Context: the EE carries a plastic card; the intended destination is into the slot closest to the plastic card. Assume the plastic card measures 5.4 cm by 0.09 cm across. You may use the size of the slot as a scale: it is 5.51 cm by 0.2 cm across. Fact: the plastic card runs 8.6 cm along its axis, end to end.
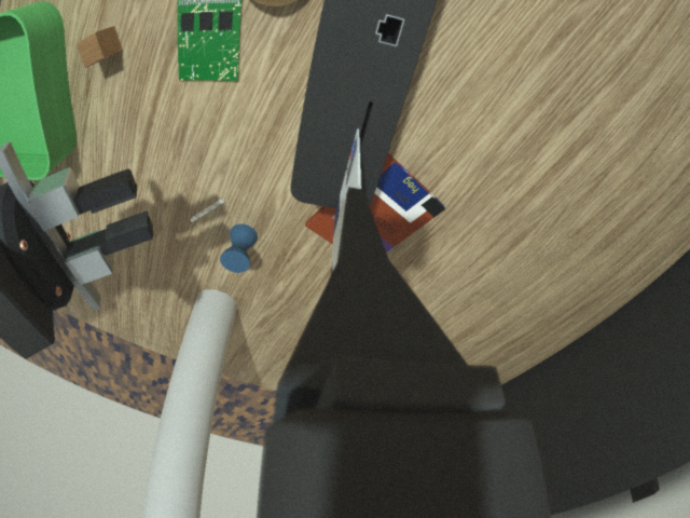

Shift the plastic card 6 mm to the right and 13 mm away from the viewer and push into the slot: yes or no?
No. That move goes the wrong way. Move the plastic card 6 mm to the right and 13 mm toward the viewer. Then push it straight in.
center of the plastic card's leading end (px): (345, 175)
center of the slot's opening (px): (357, 152)
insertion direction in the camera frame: [0.01, -0.70, 0.71]
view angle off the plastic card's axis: 30°
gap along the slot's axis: 0 mm
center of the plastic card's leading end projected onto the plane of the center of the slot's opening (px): (345, 174)
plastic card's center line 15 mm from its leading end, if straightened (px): (345, 190)
